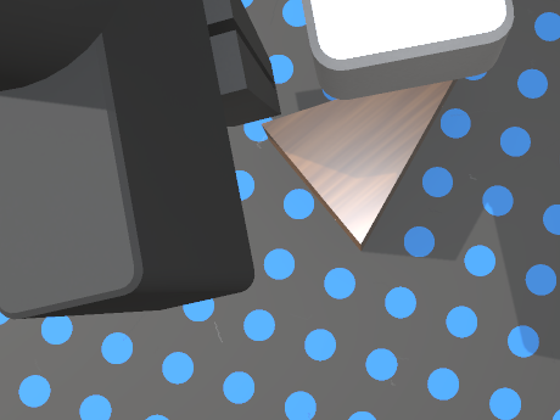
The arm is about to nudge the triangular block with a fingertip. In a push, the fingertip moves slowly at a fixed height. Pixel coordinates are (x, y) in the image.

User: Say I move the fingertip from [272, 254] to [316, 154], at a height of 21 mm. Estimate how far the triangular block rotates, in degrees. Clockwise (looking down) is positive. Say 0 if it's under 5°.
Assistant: 24
